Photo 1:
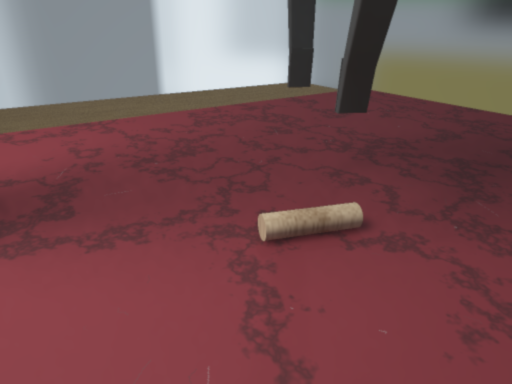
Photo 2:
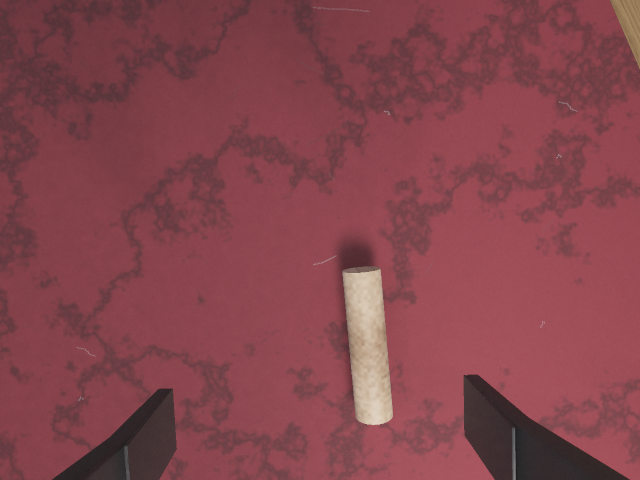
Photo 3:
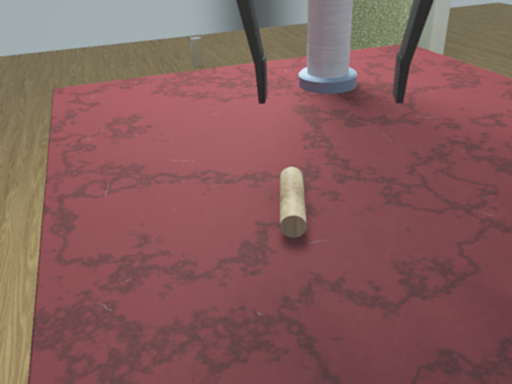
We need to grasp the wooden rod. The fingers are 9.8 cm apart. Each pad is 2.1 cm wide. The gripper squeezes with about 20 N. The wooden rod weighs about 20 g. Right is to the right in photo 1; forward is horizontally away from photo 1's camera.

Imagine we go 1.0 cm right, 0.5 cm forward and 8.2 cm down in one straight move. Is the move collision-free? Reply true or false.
true
